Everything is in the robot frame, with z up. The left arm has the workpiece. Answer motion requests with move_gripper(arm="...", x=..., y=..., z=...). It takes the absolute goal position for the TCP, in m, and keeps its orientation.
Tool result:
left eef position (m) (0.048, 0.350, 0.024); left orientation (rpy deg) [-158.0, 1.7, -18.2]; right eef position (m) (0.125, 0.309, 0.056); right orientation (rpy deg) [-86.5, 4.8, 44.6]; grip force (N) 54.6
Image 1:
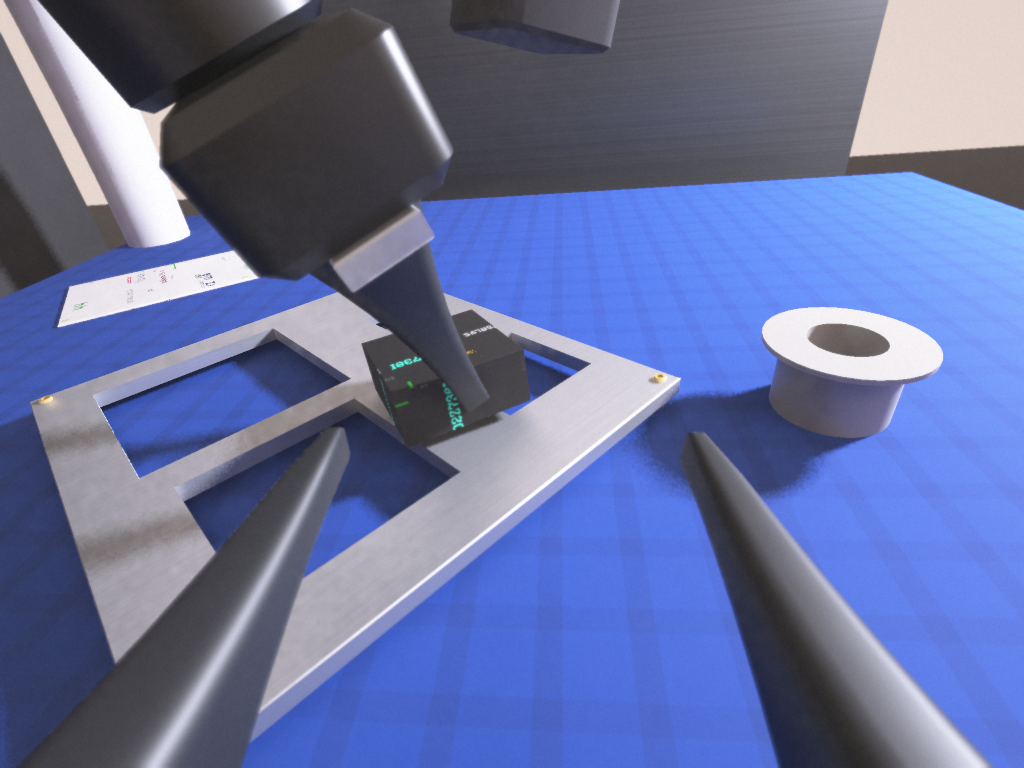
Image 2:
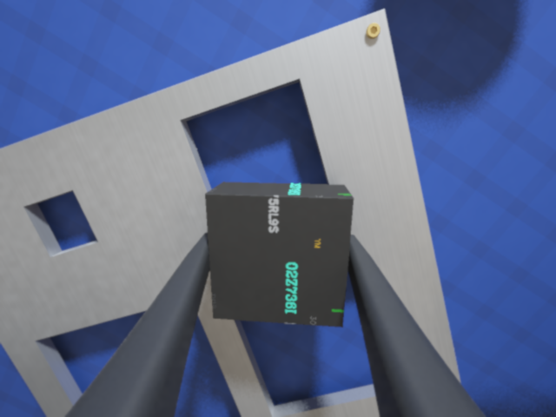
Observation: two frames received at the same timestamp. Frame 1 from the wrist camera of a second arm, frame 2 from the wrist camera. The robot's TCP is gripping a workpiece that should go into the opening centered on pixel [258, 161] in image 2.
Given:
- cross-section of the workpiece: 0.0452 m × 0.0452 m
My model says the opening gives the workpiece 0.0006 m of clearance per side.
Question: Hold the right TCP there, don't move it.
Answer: move_gripper(arm="right", x=0.125, y=0.309, z=0.056)
